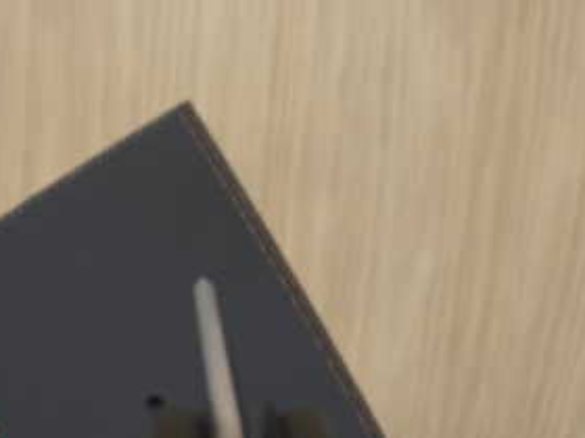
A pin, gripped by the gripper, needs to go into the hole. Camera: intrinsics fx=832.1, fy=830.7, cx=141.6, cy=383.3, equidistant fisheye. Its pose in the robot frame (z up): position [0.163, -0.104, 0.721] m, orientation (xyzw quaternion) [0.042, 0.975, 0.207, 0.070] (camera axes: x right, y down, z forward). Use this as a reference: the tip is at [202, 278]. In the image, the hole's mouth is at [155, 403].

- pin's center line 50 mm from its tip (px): [226, 421]
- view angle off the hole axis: 26 degrees
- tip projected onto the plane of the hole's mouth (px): [203, 271]
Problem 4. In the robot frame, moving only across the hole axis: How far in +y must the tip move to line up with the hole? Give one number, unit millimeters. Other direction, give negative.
27.2
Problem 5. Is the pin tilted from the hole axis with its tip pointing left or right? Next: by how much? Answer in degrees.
left, 8 degrees
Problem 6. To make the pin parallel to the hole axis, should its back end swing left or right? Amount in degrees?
left, 8 degrees
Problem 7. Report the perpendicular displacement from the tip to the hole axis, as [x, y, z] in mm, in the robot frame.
[12.2, 27.2, 0.0]
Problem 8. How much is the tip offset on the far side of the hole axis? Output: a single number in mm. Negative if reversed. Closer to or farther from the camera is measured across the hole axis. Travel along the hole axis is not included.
-29.6
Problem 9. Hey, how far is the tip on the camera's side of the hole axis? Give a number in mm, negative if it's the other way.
29.6
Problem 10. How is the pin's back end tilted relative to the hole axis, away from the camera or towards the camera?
away
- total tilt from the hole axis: 8 degrees
